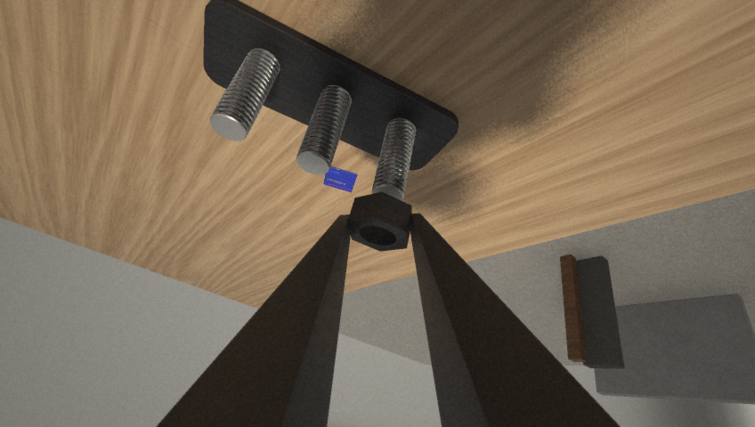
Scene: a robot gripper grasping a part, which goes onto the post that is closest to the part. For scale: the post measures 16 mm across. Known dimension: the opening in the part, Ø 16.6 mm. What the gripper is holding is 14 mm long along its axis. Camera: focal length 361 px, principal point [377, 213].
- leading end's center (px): [384, 210]
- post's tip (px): [387, 195]
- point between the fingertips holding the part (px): [380, 223]
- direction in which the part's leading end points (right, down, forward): [0.22, -0.83, 0.52]
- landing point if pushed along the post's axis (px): [387, 194]
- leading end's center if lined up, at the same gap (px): [384, 211]
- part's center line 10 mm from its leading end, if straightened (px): [380, 229]
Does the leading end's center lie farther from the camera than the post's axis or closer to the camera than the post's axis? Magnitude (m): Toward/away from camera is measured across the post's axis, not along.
closer, 0.0010 m
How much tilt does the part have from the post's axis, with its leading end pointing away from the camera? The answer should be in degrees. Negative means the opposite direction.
1
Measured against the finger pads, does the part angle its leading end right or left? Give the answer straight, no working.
right
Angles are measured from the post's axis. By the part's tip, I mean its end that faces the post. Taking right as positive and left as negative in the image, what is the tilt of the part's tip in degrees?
2°
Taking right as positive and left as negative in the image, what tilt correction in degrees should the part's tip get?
-2°
